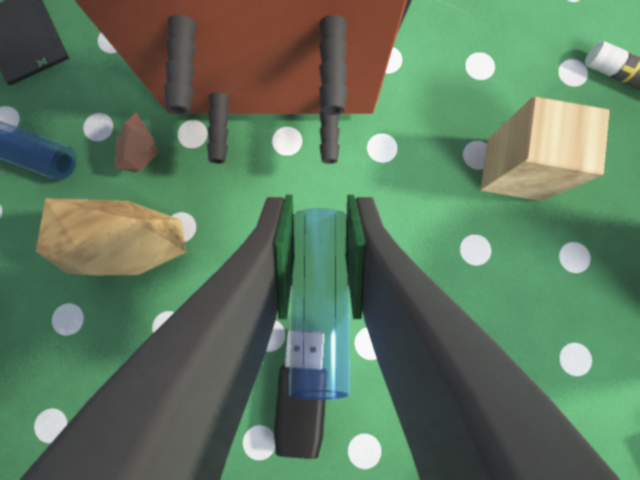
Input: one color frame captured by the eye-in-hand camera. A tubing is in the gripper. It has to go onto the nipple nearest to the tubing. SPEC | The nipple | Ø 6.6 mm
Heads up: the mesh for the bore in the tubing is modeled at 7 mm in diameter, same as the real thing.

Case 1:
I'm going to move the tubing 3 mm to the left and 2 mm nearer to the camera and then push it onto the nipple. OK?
No. That move goes the wrong way. Swing the tubing's rear end 4° further from the camera, pivoting on its leading end. Move the tubing 3 mm to the right and 2 mm nearer to the camera. Then slide it straight on.
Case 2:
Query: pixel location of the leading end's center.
[320, 215]
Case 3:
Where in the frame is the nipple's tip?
[333, 110]
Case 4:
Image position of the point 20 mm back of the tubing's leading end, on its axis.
[319, 304]
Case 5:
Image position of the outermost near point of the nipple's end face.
[333, 105]
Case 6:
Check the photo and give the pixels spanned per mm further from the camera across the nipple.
2.0
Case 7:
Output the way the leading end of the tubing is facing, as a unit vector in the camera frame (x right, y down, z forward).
[0.00, -0.98, 0.21]
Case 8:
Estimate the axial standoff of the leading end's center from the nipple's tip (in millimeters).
24 mm
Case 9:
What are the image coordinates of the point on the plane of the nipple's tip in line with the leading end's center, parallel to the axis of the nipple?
[320, 114]
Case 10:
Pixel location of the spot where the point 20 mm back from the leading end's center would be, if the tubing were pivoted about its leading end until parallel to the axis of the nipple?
[320, 304]
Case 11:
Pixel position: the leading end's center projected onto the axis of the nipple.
[333, 213]
